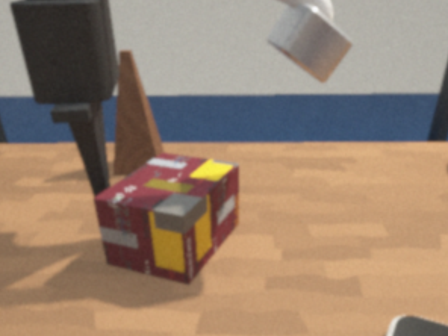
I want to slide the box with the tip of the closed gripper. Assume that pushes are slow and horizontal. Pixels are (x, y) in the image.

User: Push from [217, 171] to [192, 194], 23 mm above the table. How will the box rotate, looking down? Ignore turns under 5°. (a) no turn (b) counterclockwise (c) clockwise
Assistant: a
